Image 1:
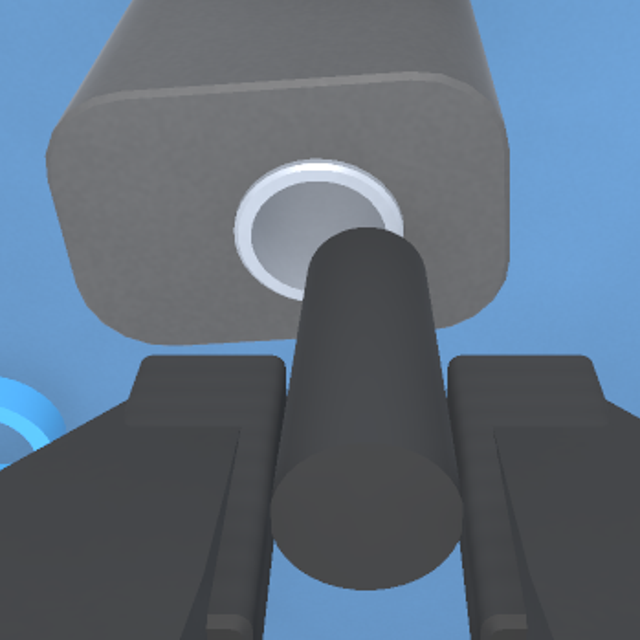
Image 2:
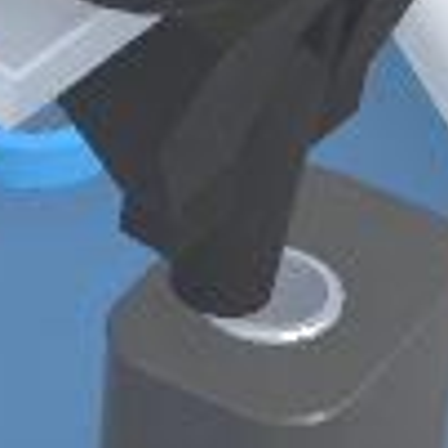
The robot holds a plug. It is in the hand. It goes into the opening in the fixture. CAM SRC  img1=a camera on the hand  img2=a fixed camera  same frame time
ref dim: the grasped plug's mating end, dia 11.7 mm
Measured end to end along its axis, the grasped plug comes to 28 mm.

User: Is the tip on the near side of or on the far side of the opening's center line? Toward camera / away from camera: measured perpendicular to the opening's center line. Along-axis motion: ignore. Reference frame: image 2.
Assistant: Near side

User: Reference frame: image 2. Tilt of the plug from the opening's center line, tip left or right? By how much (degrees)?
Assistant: Left, 5 degrees

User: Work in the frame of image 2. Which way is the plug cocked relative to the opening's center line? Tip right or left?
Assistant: Left

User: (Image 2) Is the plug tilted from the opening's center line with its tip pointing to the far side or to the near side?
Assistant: Far side

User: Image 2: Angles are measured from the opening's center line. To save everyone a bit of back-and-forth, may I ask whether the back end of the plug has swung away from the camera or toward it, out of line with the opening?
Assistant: Toward
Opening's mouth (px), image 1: (318, 238)
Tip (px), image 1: (366, 279)
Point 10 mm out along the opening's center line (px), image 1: (313, 310)
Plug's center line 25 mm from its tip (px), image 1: (366, 486)
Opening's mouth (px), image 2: (269, 288)
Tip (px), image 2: (221, 282)
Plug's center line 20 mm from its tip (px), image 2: (251, 130)
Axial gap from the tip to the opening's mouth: 1.7 mm
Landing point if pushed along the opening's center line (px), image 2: (219, 295)
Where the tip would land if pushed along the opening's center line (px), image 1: (366, 268)
